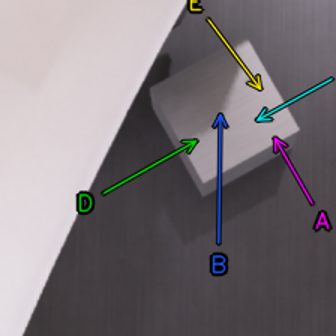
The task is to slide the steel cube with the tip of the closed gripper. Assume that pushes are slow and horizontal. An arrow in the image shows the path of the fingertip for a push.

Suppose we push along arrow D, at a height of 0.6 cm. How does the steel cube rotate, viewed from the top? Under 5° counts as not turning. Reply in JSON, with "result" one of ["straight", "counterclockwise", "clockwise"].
{"result": "straight"}
